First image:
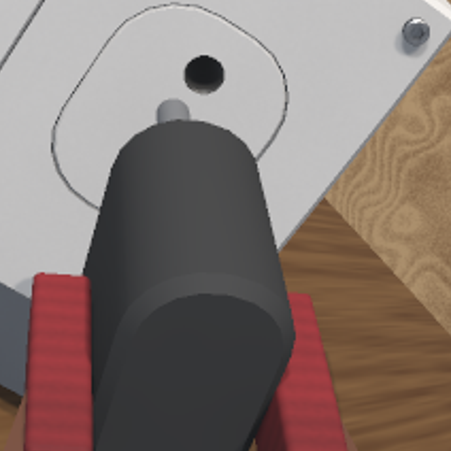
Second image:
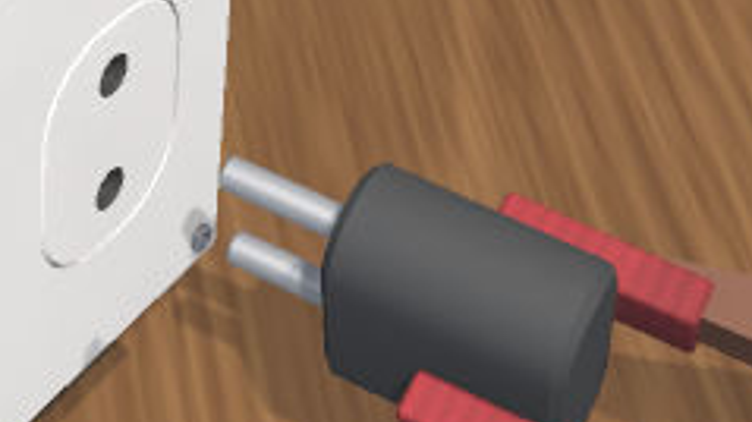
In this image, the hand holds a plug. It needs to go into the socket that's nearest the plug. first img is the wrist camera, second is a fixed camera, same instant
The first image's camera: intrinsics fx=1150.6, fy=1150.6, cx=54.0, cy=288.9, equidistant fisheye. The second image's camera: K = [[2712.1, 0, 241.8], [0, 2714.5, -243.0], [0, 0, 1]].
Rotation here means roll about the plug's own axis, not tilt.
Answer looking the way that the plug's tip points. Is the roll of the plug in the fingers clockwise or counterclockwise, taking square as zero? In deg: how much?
Clockwise, 7 degrees
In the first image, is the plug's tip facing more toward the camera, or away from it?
Away
